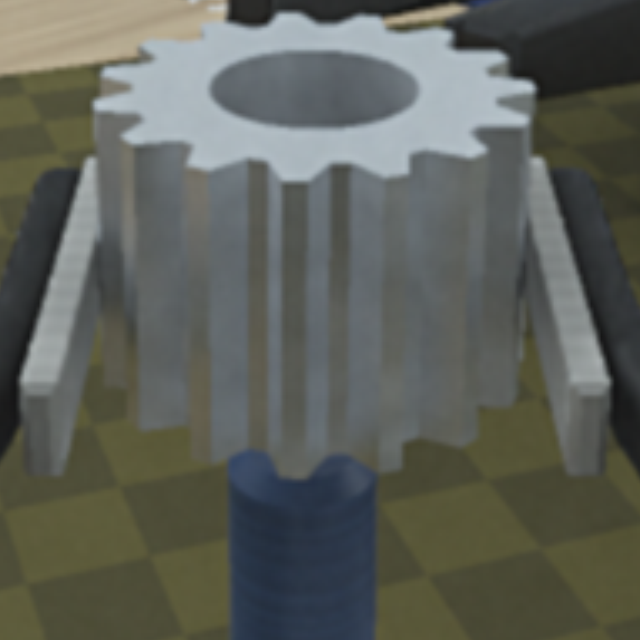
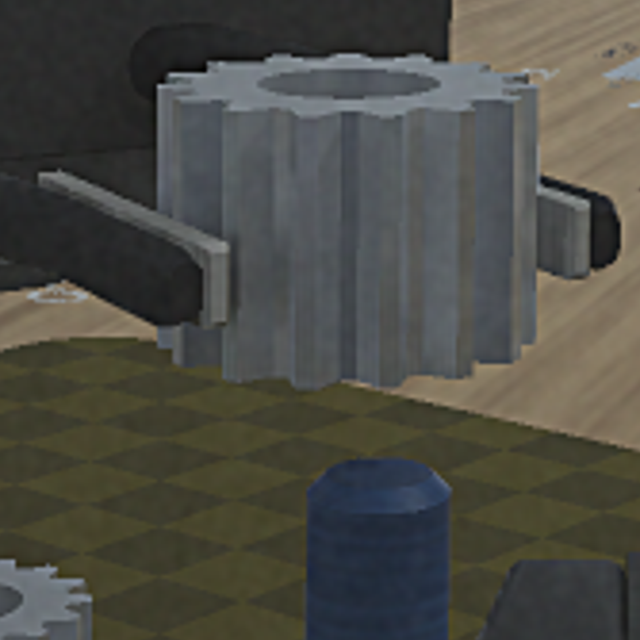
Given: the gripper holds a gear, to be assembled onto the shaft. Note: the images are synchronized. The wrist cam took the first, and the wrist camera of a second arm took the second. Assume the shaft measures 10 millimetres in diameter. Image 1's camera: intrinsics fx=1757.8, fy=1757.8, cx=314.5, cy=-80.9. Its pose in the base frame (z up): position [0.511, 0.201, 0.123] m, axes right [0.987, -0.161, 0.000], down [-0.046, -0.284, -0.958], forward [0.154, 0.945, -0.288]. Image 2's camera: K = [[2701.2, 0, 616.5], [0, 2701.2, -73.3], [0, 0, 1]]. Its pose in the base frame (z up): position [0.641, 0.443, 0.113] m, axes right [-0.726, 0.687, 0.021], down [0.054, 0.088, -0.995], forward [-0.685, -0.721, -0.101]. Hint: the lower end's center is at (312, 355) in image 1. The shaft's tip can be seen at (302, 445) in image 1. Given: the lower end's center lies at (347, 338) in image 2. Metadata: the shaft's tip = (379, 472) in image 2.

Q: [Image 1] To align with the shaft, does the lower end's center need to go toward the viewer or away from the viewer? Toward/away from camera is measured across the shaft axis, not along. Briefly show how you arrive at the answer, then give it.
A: Image 1: lower end at (312, 355), shaft at (302, 445)
Image 2: lower end at (347, 338), shaft at (379, 472)
Let g be the gap along the axis, d the offset away from image 1's camera, and s the offset to the right in image 1
s ≈ 0.6 mm
In image 1 it looks 5.4 mm out along the axis: 0.84 g + 0.55 d = 5.4
In image 2 it looks 9.2 mm out along the axis: 0.95 g - 0.26 d - 0.15 s = 9.2
Solving: g = 8.8 mm, d = -3.6 mm
=> Away
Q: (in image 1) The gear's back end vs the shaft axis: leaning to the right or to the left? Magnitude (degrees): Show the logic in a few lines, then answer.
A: Lower end at (312, 355)
10 mm back along its center line: (313, 209)
If it were straight, that would be at (312, 209)
The difference has a component of 1.2 px to the right
At about 16.42 px/mm, that's 1.2 / 16.42 = 0.1 mm
Its back end leans asin(0.1 / 10) = 1° that way, so its lower end points to the left
=> Right, 1°
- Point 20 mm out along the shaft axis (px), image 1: (301, 167)
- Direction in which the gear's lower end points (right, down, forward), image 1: [-0.01, 0.96, 0.29]
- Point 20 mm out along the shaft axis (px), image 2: (382, 188)
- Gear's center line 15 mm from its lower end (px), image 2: (348, 126)
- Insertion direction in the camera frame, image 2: [-0.02, 0.99, 0.10]
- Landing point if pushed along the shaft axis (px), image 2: (346, 461)
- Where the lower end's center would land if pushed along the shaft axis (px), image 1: (312, 477)
